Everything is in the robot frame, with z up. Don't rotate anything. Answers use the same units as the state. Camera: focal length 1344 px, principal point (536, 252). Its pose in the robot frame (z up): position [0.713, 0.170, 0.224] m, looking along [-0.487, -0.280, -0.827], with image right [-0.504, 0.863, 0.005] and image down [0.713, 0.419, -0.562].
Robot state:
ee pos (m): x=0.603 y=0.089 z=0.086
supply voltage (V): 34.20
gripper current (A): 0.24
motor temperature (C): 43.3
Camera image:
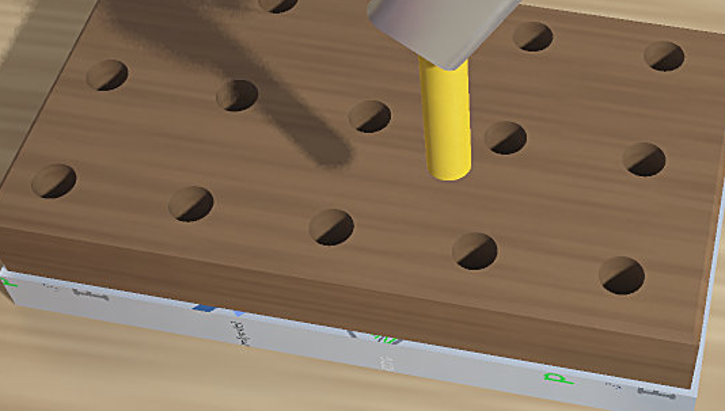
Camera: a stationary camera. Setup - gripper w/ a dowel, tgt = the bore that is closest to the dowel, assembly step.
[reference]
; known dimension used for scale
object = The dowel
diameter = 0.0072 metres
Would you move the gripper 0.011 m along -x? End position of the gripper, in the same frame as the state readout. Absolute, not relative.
x=0.592 y=0.089 z=0.086
